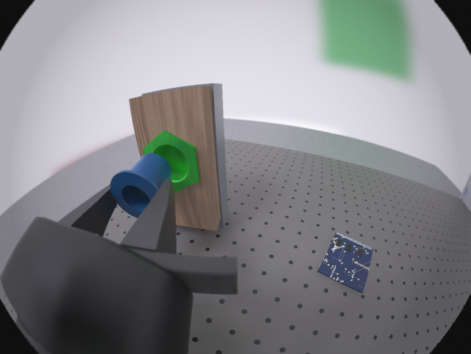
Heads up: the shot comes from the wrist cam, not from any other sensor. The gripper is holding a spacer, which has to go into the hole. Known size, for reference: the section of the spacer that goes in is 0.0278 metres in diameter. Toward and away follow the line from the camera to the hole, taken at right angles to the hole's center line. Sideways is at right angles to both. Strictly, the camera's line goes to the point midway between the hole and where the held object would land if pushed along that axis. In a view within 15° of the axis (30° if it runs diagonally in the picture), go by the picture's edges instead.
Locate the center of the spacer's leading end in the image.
(154, 170)
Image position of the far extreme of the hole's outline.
(159, 173)
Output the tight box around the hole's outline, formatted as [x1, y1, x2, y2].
[153, 146, 187, 181]
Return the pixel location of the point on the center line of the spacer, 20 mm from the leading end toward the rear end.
(143, 186)
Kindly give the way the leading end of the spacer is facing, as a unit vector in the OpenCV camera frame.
[-0.01, -0.55, 0.83]
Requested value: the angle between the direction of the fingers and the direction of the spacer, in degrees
0
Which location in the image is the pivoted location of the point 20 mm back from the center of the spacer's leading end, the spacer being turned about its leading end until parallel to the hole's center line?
(139, 185)
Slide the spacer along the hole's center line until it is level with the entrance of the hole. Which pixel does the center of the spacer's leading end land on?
(160, 164)
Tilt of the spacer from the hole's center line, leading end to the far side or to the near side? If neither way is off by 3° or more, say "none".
Far side
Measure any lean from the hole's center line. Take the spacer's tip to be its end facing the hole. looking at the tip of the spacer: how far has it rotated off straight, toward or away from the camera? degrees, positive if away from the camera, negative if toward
+5°
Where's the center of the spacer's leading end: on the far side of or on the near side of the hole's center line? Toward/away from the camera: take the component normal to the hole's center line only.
Far side
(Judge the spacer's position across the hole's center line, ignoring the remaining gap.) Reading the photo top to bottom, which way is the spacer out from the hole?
Toward the top
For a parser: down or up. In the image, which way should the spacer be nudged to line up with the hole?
down
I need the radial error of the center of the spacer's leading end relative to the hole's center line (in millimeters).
8.0
